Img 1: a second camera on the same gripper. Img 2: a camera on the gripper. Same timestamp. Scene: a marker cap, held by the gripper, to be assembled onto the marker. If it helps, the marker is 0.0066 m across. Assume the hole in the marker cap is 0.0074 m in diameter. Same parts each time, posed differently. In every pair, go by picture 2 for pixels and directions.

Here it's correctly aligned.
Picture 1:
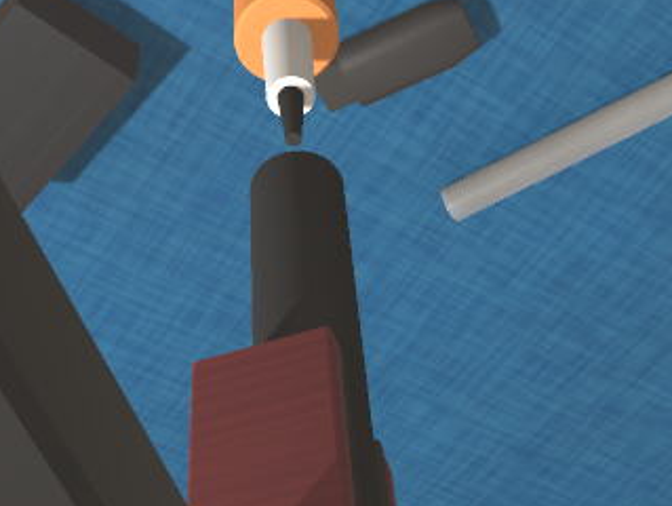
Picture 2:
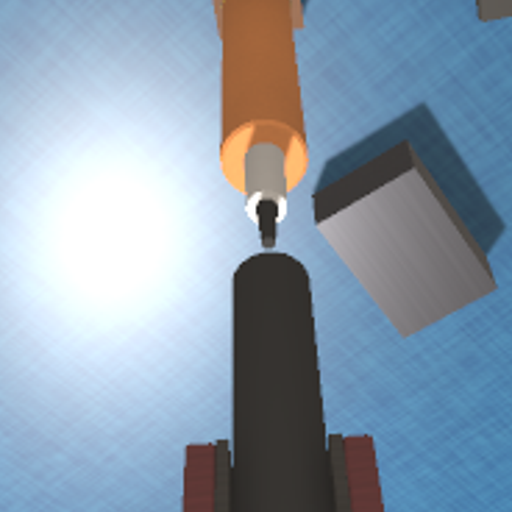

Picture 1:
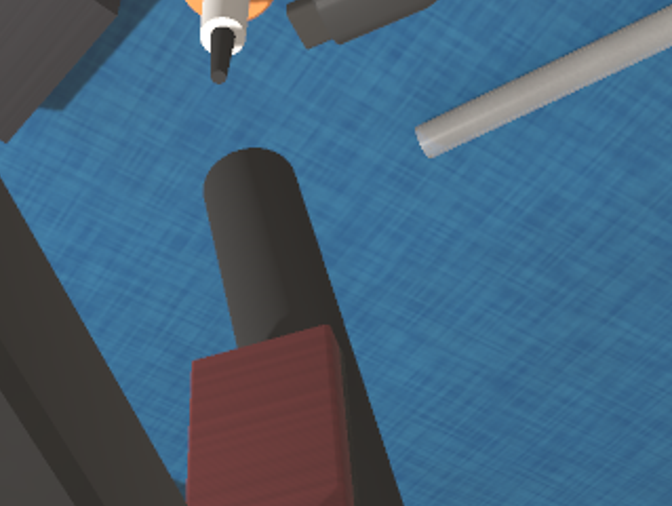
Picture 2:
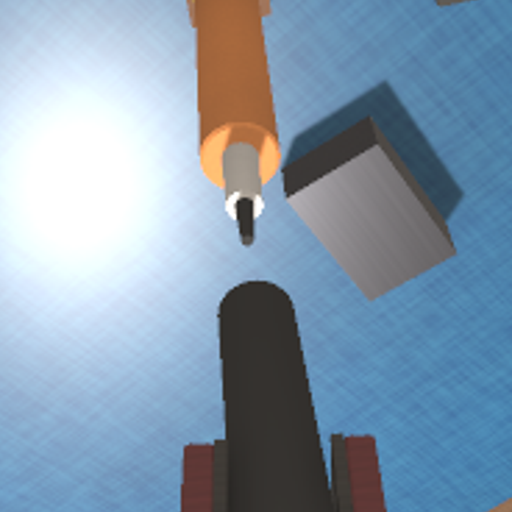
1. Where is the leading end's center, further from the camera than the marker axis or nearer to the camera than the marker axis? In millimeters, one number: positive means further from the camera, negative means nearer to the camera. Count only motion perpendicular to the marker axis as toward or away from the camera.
-4.9
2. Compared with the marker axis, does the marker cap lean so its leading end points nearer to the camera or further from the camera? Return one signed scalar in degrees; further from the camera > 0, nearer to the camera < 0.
11

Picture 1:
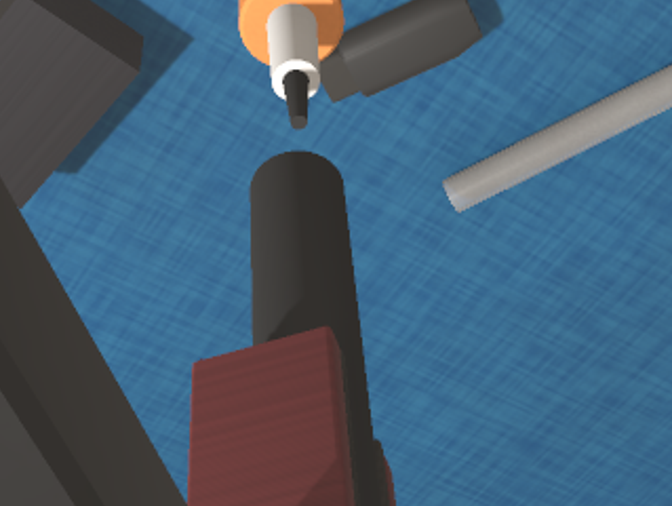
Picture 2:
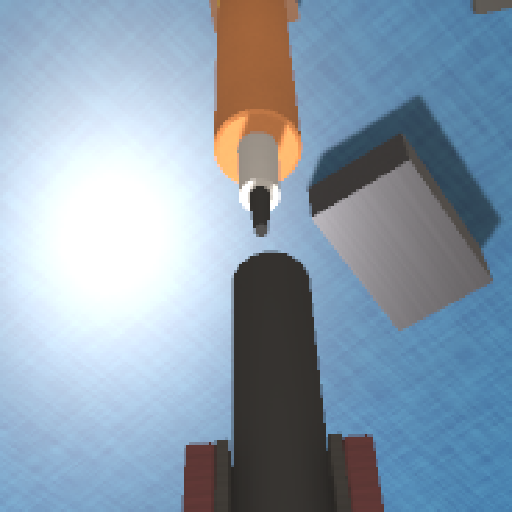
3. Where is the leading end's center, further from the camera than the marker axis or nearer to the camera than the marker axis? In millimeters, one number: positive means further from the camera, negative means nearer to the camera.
1.0
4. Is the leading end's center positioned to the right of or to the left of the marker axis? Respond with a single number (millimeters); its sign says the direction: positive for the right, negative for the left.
1.0
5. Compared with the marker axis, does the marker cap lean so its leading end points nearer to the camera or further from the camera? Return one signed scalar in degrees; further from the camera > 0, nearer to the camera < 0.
0
